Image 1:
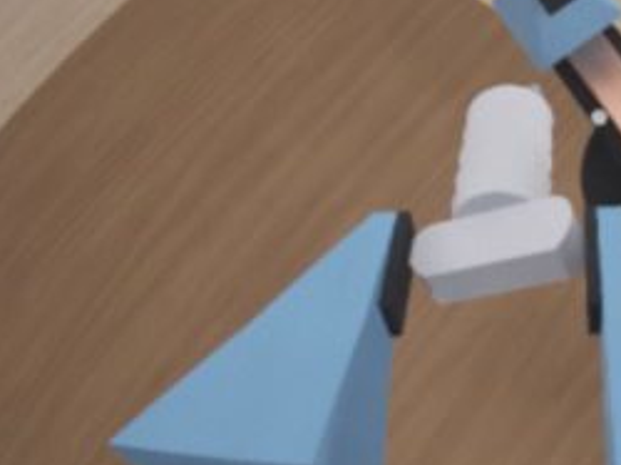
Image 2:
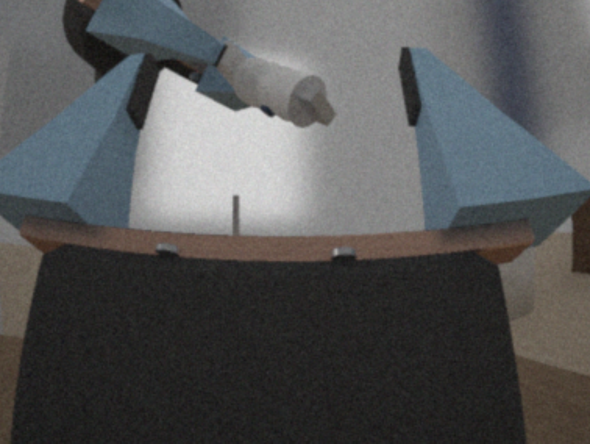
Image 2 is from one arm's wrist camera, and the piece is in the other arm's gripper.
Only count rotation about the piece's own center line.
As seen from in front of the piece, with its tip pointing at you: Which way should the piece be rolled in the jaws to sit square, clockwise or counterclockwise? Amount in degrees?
Counterclockwise, 15.9 degrees
